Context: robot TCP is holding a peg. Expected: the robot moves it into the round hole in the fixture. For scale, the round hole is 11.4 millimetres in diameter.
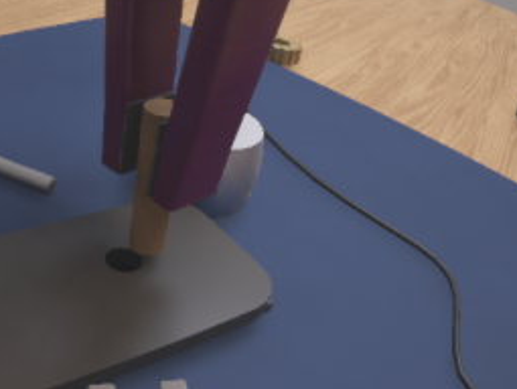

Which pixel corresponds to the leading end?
(146, 244)

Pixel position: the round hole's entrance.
(123, 259)

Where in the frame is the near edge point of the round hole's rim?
(121, 272)

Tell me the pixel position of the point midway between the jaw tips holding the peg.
(158, 176)

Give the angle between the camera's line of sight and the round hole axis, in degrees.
50°

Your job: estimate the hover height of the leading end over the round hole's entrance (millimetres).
4.1 mm

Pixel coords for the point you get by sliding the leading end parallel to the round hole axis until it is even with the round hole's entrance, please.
(144, 254)

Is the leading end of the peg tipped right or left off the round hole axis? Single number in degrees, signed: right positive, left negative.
2

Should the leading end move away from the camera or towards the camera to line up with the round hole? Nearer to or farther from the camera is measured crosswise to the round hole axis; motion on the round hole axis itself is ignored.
towards
